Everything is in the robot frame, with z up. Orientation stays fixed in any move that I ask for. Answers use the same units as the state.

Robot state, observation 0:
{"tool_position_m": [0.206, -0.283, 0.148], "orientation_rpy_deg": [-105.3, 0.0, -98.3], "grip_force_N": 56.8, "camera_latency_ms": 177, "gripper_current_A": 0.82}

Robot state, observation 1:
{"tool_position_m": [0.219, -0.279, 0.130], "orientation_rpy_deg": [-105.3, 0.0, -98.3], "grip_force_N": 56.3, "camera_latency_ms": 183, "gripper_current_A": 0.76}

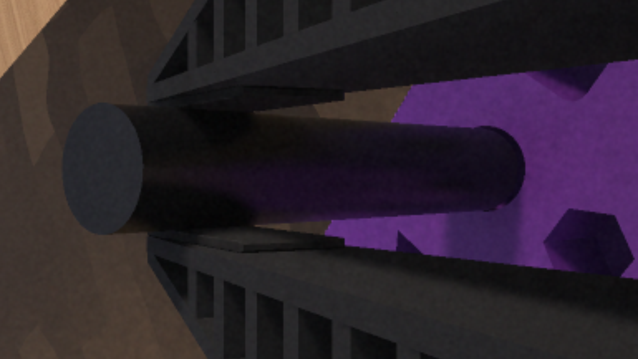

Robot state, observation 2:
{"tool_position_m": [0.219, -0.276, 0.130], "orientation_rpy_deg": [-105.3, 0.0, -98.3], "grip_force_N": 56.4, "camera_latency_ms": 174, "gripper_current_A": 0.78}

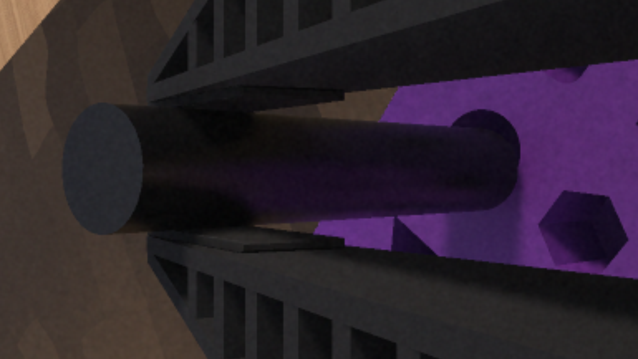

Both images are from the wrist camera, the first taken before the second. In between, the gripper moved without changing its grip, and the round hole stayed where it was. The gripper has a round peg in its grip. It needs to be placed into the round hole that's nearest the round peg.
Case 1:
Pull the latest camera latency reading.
174 ms
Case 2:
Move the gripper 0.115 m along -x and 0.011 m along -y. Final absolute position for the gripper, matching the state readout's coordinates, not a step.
[0.104, -0.287, 0.130]
